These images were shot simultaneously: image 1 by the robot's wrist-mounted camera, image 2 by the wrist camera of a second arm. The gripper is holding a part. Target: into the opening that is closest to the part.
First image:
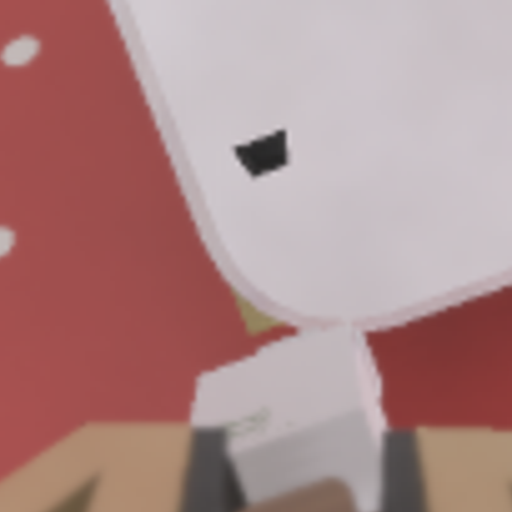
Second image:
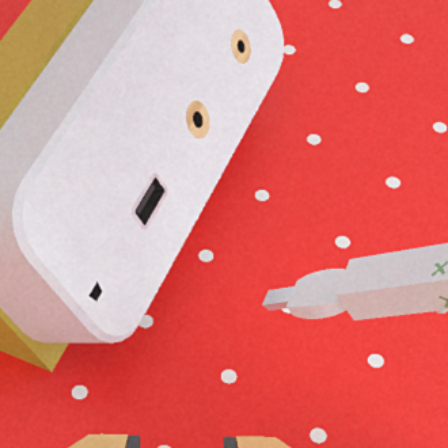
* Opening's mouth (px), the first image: (264, 155)
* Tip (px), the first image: (295, 354)
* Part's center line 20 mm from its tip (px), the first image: (296, 407)
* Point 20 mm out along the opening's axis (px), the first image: (259, 201)
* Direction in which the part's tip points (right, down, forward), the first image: [0.04, -0.09, 1.00]
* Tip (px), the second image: (268, 301)
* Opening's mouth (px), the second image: (96, 292)
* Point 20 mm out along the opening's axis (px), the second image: (160, 289)
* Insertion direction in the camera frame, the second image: [-0.74, 0.00, 0.68]
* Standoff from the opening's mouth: 45 mm
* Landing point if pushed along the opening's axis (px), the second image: (111, 306)
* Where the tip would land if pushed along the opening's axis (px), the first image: (298, 218)

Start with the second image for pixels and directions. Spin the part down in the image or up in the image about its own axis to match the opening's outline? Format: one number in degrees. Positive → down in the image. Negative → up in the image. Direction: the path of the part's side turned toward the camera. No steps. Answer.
0.5

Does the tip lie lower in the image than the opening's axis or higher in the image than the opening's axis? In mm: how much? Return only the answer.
3 mm lower

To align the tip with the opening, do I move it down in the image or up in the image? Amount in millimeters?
3 mm up

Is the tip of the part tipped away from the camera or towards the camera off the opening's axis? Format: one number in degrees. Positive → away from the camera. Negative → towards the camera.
1.9

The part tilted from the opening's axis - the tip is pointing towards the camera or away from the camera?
Away

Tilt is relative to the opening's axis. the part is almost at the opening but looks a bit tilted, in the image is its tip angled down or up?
its tip is angled down.

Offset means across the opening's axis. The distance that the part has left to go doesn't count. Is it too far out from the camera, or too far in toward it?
Too far out from the camera, 5 mm.

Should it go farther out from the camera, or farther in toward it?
Farther in toward the camera, 5 mm.
